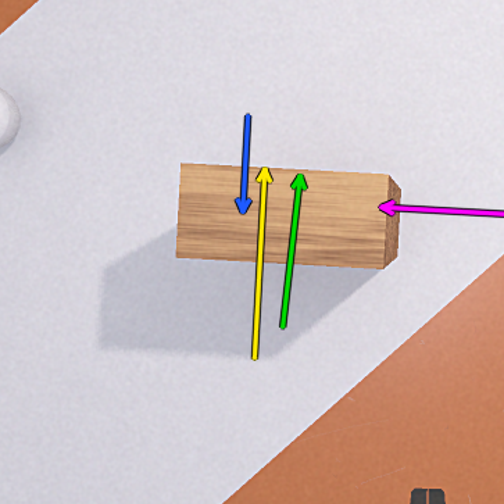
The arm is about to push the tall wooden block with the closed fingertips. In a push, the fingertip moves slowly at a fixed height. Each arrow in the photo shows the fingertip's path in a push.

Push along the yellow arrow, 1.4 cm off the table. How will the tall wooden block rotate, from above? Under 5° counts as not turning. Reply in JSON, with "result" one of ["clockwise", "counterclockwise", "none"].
{"result": "clockwise"}

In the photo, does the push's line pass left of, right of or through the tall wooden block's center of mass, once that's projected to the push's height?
Left of it

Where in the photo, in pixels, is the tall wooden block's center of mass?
(307, 217)

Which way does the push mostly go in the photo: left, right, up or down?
up

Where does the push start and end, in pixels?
From (254, 358) to (264, 169)
